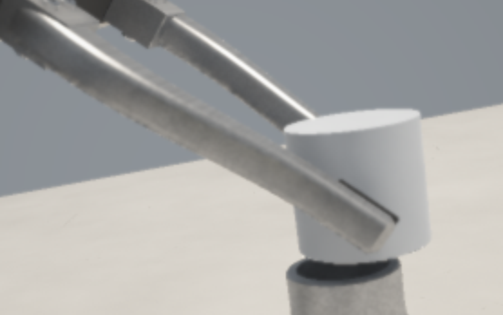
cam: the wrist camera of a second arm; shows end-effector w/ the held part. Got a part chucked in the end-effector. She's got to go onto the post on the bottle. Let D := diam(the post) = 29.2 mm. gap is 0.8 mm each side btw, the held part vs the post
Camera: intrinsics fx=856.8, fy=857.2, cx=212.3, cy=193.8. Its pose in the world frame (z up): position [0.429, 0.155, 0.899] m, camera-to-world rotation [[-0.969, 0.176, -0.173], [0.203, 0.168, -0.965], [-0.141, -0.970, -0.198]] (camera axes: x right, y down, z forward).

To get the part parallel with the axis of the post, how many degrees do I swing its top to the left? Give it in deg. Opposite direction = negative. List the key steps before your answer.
Bottom at (364, 243)
30 mm back along its center line: (351, 127)
If it were straight, that would be at (351, 127)
The difference has a component of 0.0 px to the right
At about 4.09 px/mm, that's 0.0 / 4.09 = 0.0 mm
Its top leans asin(0.0 / 30) = 0° that way
Answer: 0

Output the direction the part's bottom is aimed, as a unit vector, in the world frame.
[0.00, 0.00, -1.00]

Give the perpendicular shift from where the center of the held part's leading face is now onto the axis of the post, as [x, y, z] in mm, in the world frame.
[6.4, -0.3, 0.0]

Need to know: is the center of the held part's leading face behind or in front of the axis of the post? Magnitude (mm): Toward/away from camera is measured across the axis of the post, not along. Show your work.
Bottom at (364, 243), post at (342, 265)
Gap along the axis ≈ 4.7 mm
Pushed straight on, it lands at (366, 260)
Its miss has a component of 2.1 px away from the viewer
Scale that way ≈ 1.16 px/mm
Offset = 2.1 / 1.16 = 1.8 mm
Answer: Behind, 1.8 mm

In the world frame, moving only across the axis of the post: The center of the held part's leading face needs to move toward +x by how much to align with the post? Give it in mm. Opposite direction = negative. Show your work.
Move to the right ≈ -6.1 mm, along [-0.94, 0.33, 0.00]
Move away from the viewer ≈ -1.8 mm, along [-0.33, -0.94, 0.00]
x: -6.1 × -0.94 + -1.8 × -0.33 = 6.3 mm
Answer: 6.3

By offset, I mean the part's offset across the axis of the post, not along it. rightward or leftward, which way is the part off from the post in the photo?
rightward

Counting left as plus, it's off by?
-6.1 mm
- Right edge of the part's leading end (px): (431, 236)
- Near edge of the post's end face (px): (343, 282)
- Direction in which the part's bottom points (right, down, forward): [0.14, 0.97, 0.20]
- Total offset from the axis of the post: 6.4 mm
